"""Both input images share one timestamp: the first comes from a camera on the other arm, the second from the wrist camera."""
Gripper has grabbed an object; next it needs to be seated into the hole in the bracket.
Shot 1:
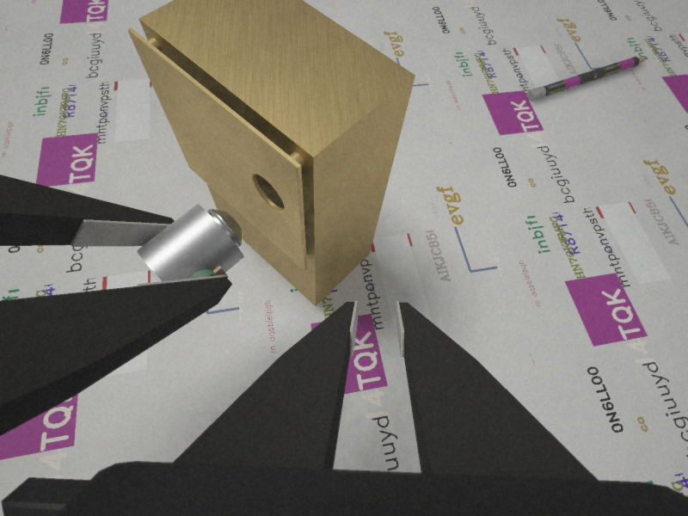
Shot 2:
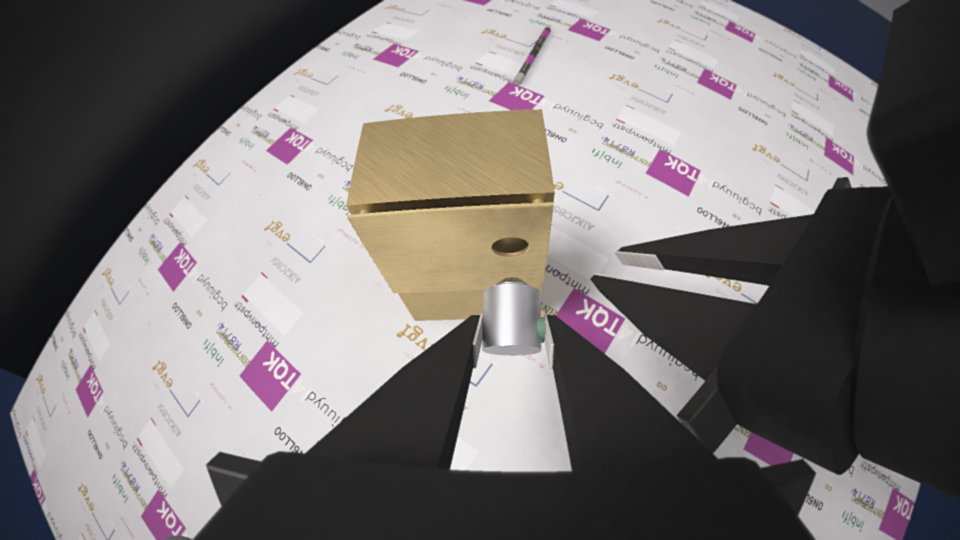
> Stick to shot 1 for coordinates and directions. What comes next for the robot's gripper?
Swing the object's rear end 6° closer to the camera, pivoting on its tip. Then slide it straight in.
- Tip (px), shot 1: [233, 220]
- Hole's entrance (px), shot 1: [268, 193]
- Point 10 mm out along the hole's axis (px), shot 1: [247, 209]
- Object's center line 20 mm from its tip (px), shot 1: [188, 257]
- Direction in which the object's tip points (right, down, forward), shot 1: [0.71, -0.65, 0.25]
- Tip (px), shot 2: [512, 280]
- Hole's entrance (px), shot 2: [510, 247]
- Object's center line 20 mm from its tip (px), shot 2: [511, 326]
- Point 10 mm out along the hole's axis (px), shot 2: [511, 267]
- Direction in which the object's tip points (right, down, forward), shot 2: [0.03, -0.93, 0.36]
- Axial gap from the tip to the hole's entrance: 16.4 mm
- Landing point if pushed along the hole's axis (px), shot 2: [510, 247]
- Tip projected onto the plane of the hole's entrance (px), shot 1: [267, 193]

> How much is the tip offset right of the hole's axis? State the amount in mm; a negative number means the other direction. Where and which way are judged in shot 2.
0.0

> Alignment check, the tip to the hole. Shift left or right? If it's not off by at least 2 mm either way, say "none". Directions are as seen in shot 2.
none
